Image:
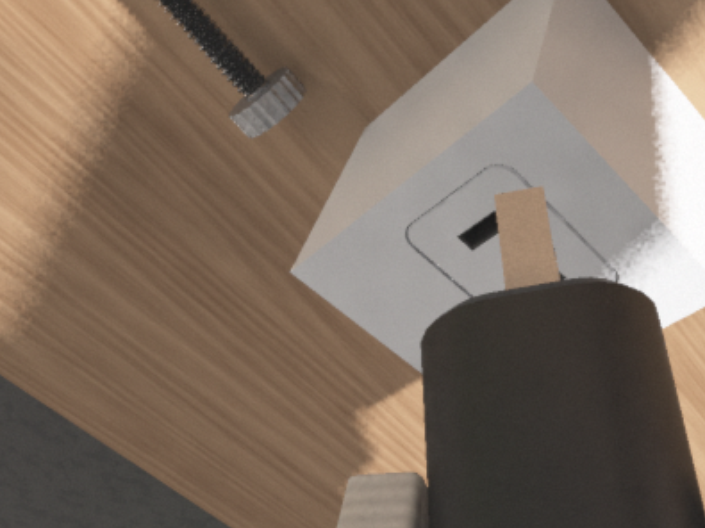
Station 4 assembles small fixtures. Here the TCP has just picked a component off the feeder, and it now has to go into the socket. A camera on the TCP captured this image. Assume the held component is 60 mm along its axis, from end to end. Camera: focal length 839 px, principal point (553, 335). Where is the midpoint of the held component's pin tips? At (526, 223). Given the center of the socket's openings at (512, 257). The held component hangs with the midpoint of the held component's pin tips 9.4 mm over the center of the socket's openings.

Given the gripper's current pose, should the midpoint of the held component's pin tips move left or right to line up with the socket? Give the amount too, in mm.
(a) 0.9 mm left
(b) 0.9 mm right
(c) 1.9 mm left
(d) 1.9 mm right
a
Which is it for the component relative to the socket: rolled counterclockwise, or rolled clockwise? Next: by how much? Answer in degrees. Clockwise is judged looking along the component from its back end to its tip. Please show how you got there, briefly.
Across its tip, its midline runs from (503, 227) to (549, 219)
Matched to the socket, that would run from (509, 235) to (543, 211)
So it's rolled about 35° clockwise
Answer: Clockwise, 35°
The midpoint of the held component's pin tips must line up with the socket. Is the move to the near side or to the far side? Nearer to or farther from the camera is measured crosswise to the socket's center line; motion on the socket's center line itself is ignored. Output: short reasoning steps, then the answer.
Tip at (526, 223), socket at (512, 257)
Gap along the axis ≈ 9.4 mm
Pushed straight in, it lands at (535, 183)
Its miss has a component of 76.9 px to the near side
Scale that way ≈ 5.41 px/mm
Offset = 76.9 / 5.41 = 14.2 mm
Answer: Far side
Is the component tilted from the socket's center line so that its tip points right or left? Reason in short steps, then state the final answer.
Tip at (526, 223)
30 mm back along its center line: (554, 423)
If it were straight, that would be at (489, 390)
The difference has a component of 73.3 px right
At about 8.97 px/mm, that's 73.3 / 8.97 = 8.2 mm
Its back end leans asin(8.2 / 30) = 16° that way, so its tip points left
Answer: Left
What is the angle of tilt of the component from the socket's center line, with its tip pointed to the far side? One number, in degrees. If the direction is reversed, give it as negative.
-10
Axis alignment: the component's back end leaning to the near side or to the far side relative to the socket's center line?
Far side
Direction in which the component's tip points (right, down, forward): [-0.13, -0.83, 0.54]
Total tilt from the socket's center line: 19°
